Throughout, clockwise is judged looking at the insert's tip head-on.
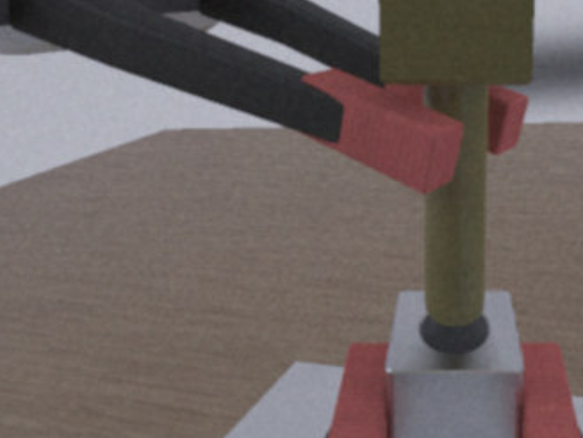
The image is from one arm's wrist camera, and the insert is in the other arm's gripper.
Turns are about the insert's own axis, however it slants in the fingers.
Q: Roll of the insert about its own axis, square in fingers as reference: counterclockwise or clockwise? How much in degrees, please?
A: clockwise, 32 deg
